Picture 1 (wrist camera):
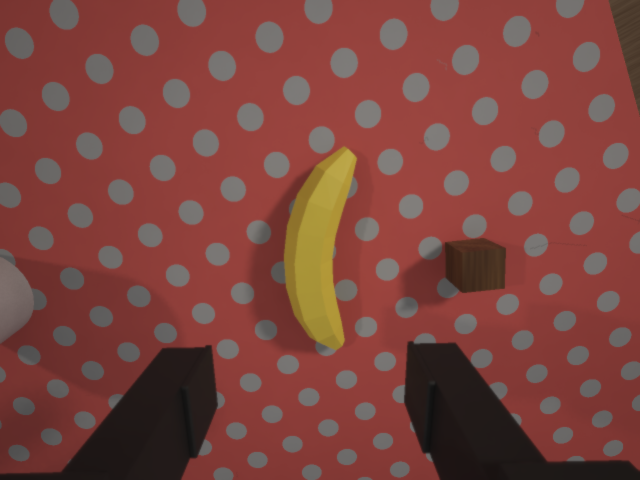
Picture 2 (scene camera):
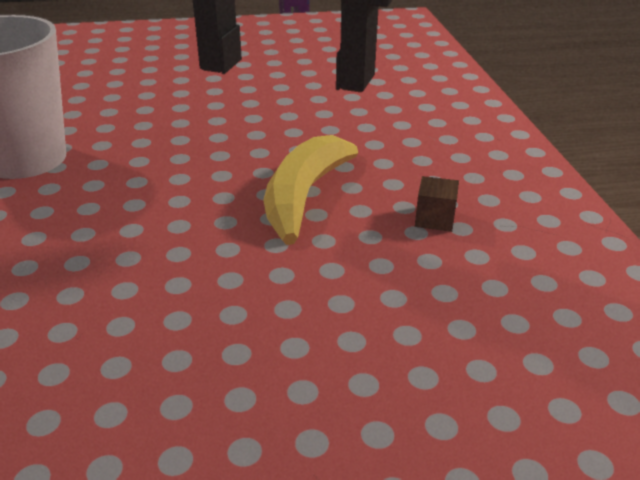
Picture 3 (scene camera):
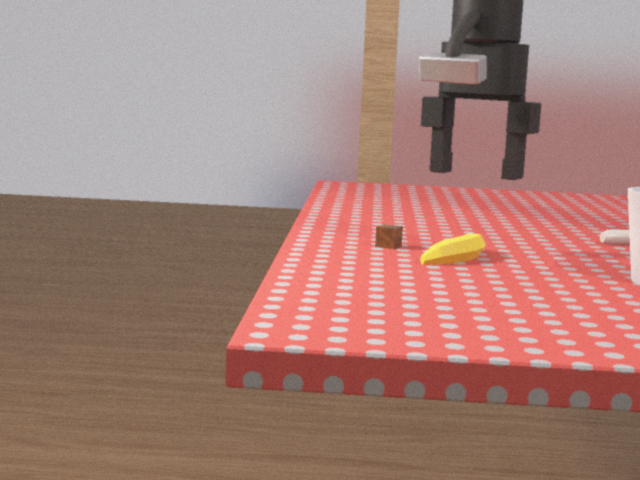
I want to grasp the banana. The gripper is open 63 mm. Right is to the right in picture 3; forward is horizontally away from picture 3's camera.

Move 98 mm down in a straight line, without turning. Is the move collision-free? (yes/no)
no
